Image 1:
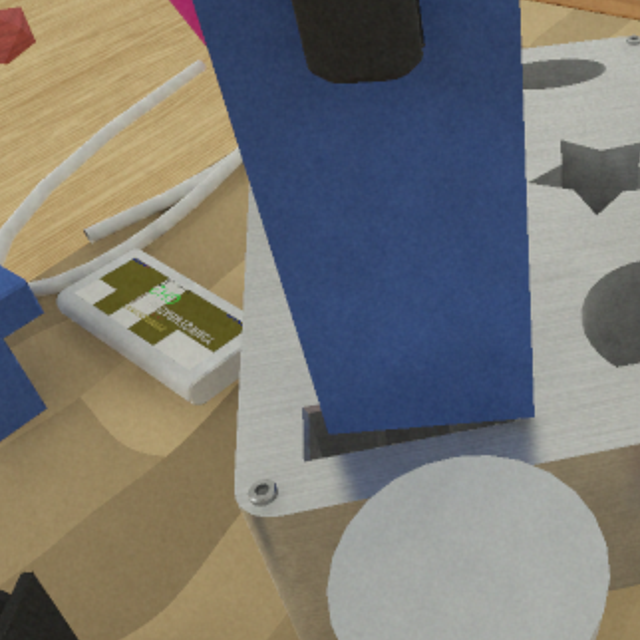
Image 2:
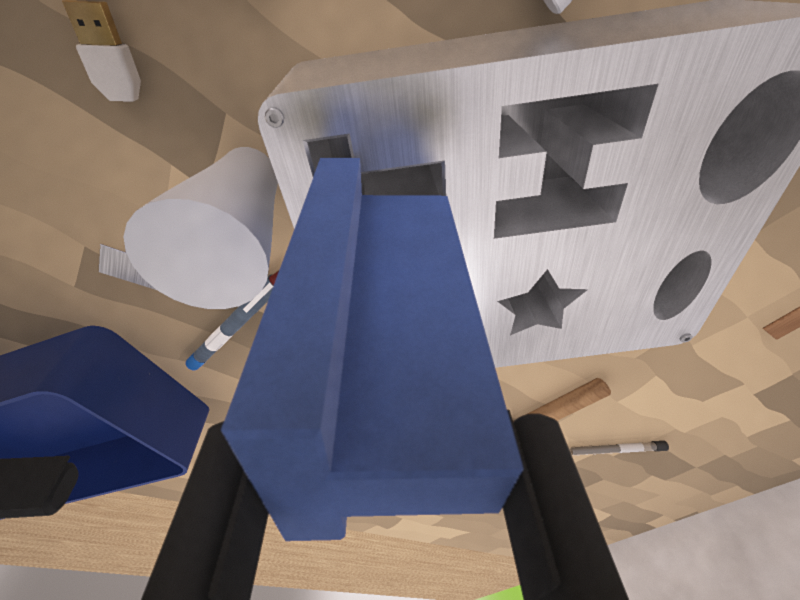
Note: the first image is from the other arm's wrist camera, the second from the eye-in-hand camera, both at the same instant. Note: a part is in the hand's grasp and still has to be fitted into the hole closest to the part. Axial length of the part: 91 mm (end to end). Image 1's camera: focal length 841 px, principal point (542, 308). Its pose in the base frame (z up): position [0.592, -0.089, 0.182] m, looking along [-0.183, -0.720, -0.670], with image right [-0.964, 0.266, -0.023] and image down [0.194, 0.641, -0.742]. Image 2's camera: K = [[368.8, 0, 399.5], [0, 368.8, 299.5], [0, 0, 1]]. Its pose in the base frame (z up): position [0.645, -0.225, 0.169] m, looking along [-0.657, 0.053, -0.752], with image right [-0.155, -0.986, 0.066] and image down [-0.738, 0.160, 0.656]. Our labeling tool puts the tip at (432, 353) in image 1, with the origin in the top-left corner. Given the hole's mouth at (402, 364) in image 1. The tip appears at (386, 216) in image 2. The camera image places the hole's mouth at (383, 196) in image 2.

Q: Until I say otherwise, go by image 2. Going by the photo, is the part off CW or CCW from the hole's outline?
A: It's off 7.8° CW.
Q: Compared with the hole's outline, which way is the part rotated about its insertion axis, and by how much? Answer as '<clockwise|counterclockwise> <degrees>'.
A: clockwise 7.8
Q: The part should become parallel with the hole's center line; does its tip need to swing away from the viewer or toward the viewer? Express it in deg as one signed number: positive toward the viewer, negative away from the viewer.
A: -0.1
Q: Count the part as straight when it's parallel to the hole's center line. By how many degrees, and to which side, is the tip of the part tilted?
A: 2.2° to the right
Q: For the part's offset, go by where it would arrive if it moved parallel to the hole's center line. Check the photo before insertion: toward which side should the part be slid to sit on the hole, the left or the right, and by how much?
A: The left, 0.7 mm
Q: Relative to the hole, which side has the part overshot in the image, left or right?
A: Right
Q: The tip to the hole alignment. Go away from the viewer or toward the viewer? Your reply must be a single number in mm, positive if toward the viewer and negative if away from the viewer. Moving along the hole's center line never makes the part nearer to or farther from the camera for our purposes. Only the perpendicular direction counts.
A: +6.6
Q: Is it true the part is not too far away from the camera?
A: No
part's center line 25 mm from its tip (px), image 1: (419, 265)
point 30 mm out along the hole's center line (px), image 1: (381, 254)
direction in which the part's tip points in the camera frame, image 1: [0.02, 0.72, 0.70]
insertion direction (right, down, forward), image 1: [0.02, 0.74, 0.67]
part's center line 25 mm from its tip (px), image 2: (386, 258)
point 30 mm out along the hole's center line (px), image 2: (386, 245)
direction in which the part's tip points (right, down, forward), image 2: [-0.03, -0.66, 0.75]
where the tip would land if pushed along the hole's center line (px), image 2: (386, 214)
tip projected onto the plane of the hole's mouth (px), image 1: (433, 358)
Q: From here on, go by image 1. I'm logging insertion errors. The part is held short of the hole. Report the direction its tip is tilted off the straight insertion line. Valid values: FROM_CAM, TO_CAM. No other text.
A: FROM_CAM
